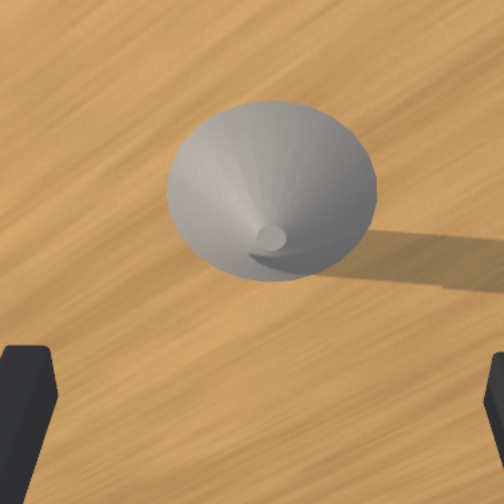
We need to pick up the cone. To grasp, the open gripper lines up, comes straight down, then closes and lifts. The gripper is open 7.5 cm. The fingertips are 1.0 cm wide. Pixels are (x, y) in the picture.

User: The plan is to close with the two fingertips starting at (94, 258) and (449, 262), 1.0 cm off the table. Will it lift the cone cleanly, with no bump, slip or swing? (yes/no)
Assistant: no
